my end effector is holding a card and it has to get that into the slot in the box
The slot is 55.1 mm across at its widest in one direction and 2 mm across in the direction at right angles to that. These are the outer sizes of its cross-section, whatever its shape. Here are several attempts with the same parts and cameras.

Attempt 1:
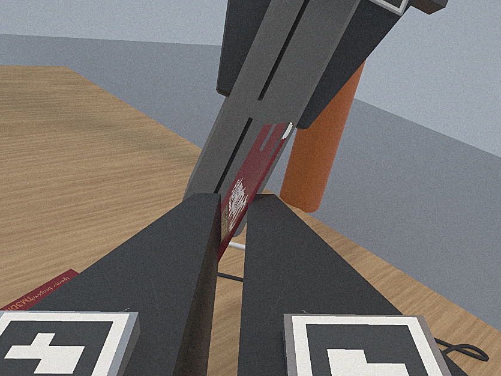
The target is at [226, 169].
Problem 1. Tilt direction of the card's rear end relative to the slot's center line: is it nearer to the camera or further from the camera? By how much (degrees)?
18 deg nearer
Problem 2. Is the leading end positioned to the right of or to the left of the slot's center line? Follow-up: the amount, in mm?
3.6 mm right
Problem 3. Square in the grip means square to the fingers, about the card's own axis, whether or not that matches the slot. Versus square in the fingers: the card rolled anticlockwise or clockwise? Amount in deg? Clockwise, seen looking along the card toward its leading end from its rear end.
28 deg clockwise
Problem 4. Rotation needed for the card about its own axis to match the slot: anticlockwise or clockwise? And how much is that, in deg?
4 deg anticlockwise
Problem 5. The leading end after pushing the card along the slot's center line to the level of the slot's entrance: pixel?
[236, 157]
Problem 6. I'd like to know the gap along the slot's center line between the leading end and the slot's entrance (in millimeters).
29.9

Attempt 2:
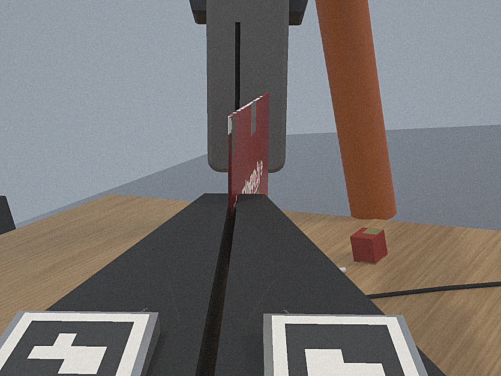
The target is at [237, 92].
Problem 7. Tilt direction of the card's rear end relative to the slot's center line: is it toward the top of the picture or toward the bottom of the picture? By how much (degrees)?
0 deg
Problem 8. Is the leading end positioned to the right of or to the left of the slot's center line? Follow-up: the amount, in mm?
12.1 mm right
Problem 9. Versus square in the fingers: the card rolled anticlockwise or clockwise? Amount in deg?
0 deg
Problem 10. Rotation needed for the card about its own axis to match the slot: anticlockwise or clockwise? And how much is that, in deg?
0 deg
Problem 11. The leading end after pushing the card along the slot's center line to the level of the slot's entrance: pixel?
[267, 156]
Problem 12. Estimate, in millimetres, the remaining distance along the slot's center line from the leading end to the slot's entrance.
Hard to tell when looking along the axis: roughly 0 to 20 mm. A look from the side would settle it.

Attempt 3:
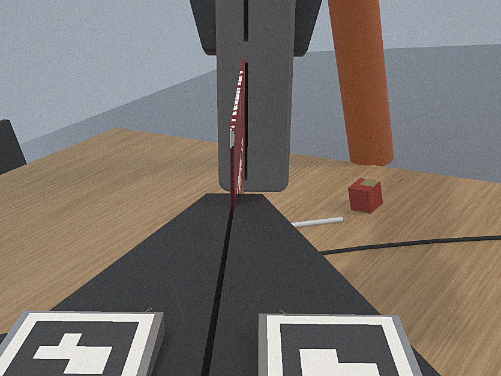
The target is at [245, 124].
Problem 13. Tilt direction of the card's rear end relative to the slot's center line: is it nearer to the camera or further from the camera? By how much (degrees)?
0 deg
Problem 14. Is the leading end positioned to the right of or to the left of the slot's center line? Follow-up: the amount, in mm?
0.8 mm left
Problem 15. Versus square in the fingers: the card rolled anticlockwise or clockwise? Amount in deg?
0 deg
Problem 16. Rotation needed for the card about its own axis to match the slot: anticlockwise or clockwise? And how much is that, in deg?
0 deg
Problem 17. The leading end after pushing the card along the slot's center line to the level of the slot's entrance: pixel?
[244, 111]
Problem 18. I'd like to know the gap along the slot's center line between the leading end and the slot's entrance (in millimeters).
23.8

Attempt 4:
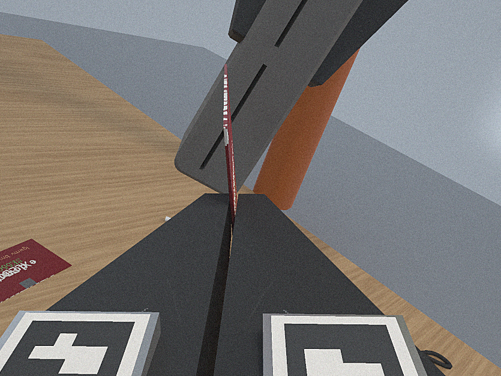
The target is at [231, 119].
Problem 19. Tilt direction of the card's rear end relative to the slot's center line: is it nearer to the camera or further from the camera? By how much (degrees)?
1 deg nearer
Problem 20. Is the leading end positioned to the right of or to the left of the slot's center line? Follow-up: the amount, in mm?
0.1 mm right
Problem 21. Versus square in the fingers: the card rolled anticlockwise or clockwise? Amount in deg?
4 deg anticlockwise
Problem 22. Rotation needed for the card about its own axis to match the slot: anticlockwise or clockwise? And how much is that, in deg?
35 deg clockwise
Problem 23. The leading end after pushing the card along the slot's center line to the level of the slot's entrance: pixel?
[232, 119]
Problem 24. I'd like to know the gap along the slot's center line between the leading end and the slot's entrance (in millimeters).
19.0

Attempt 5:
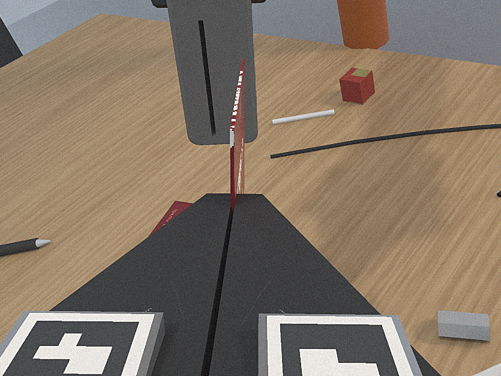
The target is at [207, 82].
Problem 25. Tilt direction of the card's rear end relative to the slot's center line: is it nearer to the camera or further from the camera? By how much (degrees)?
15 deg nearer
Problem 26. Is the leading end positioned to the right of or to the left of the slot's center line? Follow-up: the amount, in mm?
15.8 mm right
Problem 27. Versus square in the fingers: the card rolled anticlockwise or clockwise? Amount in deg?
0 deg
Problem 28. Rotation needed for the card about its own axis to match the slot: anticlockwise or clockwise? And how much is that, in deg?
3 deg anticlockwise
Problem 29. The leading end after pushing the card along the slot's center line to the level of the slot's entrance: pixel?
[243, 95]
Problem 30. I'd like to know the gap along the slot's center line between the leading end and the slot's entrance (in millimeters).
25.4
